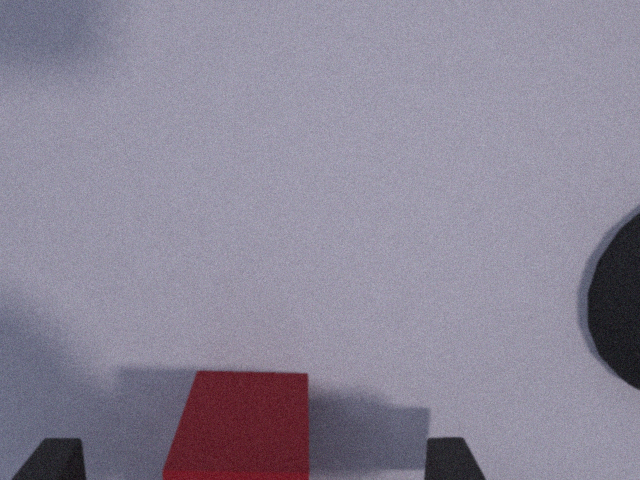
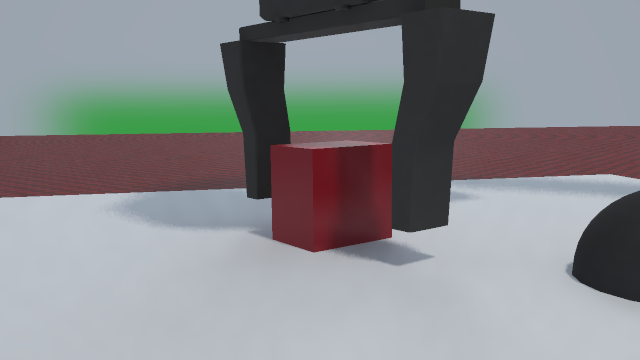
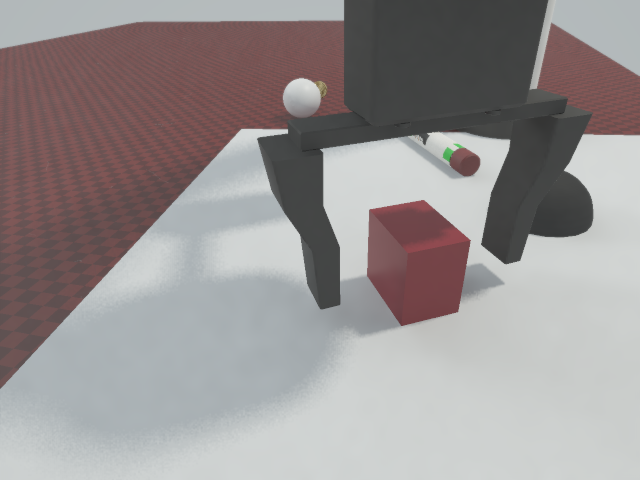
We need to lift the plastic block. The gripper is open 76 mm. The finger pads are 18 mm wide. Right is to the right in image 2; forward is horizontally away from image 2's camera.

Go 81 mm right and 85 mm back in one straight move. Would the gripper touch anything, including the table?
Yes
